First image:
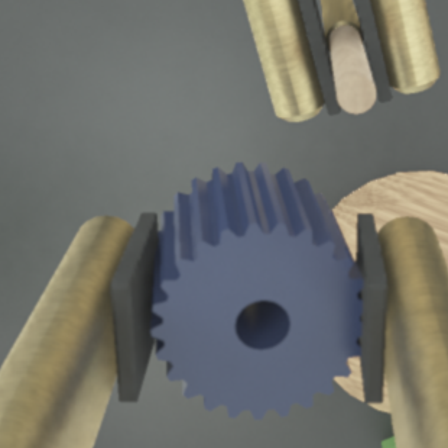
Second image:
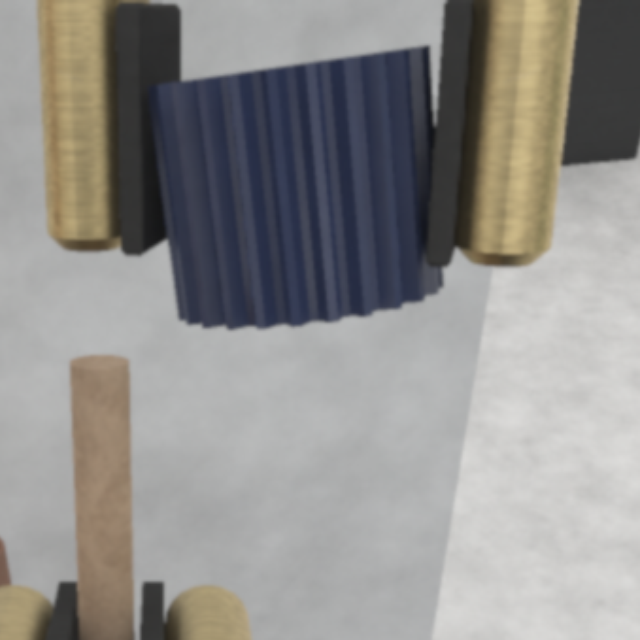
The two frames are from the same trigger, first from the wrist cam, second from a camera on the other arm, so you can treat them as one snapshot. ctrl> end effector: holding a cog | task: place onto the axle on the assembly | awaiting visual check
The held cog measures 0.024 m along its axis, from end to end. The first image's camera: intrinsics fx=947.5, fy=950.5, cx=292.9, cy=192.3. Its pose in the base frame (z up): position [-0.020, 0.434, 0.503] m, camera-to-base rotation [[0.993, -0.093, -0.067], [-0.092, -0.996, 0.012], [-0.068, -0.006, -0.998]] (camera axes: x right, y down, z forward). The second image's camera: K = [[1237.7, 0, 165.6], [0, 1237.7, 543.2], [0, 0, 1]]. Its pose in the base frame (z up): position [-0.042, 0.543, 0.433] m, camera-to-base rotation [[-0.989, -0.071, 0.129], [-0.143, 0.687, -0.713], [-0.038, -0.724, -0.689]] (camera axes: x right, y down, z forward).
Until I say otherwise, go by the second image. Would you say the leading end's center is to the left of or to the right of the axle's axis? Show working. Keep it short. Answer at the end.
Leading end at (308, 299), axle at (99, 361)
Gap along the axis ≈ 2.0 mm
Pushed straight on, it lands at (307, 318)
Its miss has a component of 207.1 px to the right
Scale that way ≈ 9.85 px/mm
Offset = 207.1 / 9.85 = 21.0 mm
Answer: right

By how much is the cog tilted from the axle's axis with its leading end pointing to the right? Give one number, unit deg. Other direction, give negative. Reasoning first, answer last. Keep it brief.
Leading end at (308, 299)
20 mm back along its center line: (289, 104)
If it were straight, that would be at (315, 102)
The difference has a component of 25.6 px to the left
At about 9.82 px/mm, that's 25.6 / 9.82 = 2.6 mm
Its back end leans asin(2.6 / 20) = 7° that way, so its leading end points to the right
Answer: 7

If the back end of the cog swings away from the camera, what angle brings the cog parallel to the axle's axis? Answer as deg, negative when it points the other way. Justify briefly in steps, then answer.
If it were straight, the cog would be seen about 79° from end-on
It's seen about 80° from end-on
Its back end leans 80 - 79 = 1° further from the camera, so its leading end points nearer to the camera
Answer: -1

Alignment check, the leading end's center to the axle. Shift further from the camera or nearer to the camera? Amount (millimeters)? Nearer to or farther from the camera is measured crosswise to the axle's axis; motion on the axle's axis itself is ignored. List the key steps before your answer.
The second image: leading end at (308, 299), axle at (99, 361)
The first image: leading end at (247, 250), axle at (356, 94)
Let g be the gap along the axis, d the offset away from the second image's camera, and s the offset to the right in the second image
s ≈ 21.0 mm
In the second image it looks 6.2 mm out along the axis: 0.97 g + 0.24 d - 0.02 s = 6.2
In the first image it looks 19.4 mm out along the axis: 0.26 g + 0.96 d - 0.01 s = 19.4
Solving: g = 1.9 mm, d = 19.9 mm
Answer: nearer, 19.9 mm
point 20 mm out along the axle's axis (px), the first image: (365, 135)
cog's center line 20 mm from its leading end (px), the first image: (260, 311)
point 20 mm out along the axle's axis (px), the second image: (93, 139)
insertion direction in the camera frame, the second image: [0.01, 0.93, 0.38]
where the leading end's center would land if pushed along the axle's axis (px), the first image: (248, 245)

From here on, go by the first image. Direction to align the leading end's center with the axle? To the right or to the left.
right

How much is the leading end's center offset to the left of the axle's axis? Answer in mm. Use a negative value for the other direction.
16.3
